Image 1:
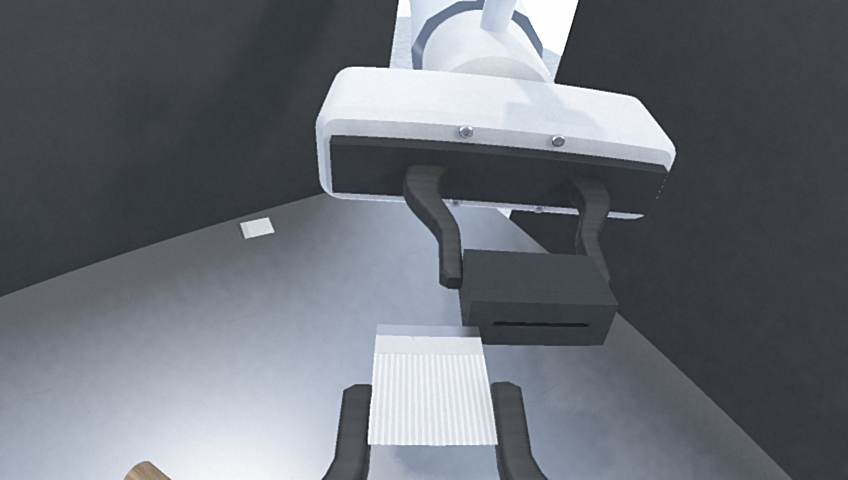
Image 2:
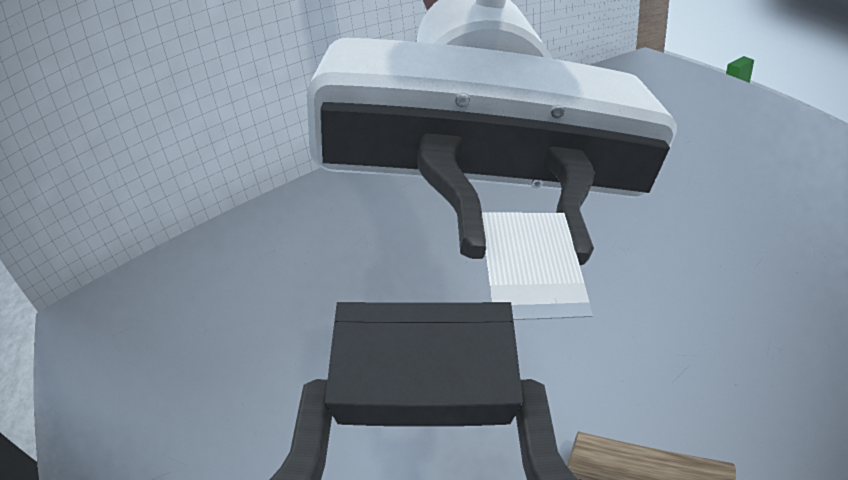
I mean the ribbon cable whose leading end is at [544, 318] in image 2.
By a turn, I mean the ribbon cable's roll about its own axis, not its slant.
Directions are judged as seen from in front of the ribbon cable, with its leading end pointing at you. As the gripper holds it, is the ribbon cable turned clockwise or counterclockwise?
Counterclockwise

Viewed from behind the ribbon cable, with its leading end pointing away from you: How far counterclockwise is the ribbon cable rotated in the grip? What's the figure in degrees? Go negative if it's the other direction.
-4

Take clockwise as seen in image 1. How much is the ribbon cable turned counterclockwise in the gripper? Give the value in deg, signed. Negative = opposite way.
-4

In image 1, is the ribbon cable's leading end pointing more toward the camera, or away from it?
Away

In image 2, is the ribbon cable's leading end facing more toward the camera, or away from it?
Toward

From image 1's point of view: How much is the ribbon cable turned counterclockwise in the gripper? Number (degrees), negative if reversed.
-4
